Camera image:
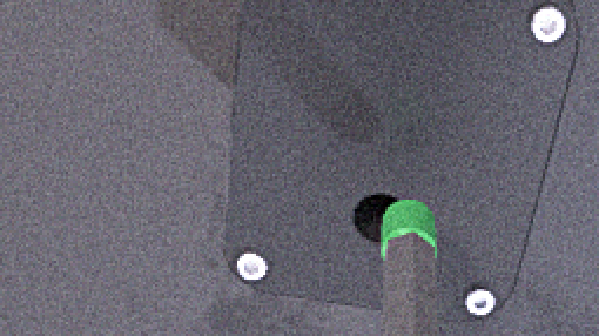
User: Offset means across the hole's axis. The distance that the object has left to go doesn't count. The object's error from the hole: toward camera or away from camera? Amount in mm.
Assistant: Toward camera, 7.3 mm.
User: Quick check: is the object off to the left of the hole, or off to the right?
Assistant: It's off to the right.
